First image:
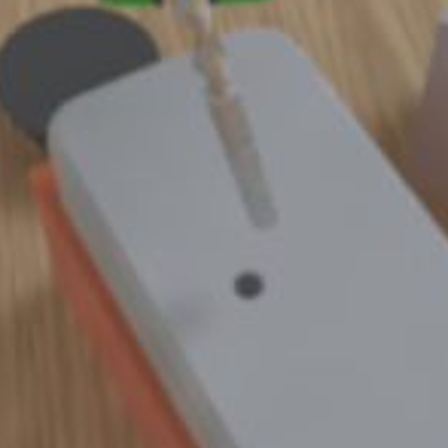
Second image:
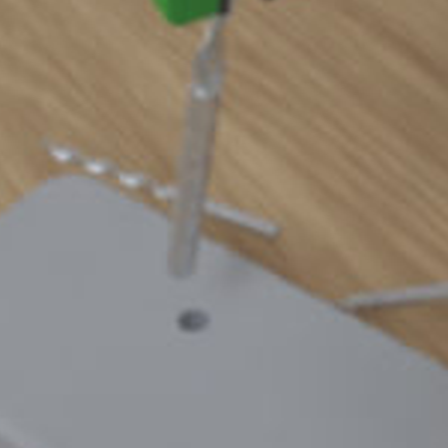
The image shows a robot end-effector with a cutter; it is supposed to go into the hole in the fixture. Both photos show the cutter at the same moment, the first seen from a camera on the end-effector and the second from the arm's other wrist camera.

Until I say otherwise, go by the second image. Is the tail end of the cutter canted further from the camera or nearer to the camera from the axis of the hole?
further
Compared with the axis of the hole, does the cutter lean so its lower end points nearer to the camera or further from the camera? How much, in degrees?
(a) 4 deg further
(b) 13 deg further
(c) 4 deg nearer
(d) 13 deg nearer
c
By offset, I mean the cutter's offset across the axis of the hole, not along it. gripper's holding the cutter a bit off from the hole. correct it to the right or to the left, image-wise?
to the right
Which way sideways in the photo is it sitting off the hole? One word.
left
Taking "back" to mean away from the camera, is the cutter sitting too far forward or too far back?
too far forward
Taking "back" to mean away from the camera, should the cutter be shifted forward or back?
back
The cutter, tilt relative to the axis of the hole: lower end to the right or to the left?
left
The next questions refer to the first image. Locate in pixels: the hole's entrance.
(247, 284)
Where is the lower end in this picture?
(264, 219)
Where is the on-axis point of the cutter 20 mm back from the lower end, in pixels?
(235, 135)
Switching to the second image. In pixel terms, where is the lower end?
(179, 270)
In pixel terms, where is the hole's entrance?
(194, 318)
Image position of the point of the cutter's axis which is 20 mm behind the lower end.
(196, 151)
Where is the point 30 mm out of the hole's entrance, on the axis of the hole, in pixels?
(176, 163)
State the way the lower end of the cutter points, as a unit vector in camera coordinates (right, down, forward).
[-0.14, 0.75, 0.64]
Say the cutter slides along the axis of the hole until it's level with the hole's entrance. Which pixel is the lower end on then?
(187, 335)
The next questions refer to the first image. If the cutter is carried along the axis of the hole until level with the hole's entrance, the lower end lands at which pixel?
(262, 268)
